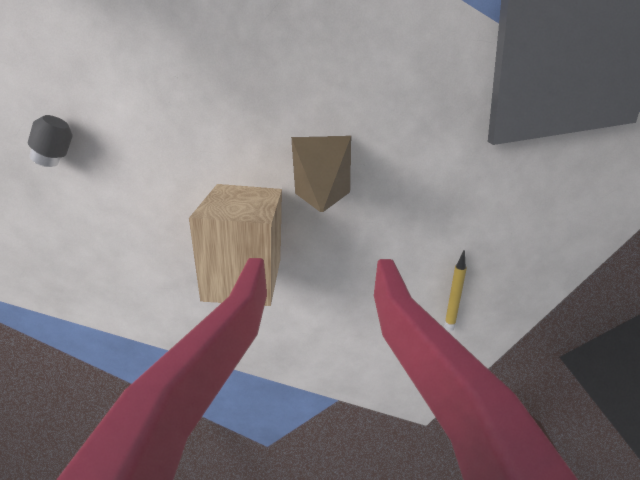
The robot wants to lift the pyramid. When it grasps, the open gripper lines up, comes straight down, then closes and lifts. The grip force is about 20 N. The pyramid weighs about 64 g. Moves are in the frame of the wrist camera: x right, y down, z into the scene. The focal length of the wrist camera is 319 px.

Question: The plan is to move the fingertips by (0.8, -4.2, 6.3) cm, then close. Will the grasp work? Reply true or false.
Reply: true

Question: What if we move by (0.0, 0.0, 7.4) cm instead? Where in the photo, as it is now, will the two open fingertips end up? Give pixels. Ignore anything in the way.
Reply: (285, 264) and (355, 265)

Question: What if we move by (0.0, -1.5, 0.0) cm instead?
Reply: (265, 241) and (375, 242)
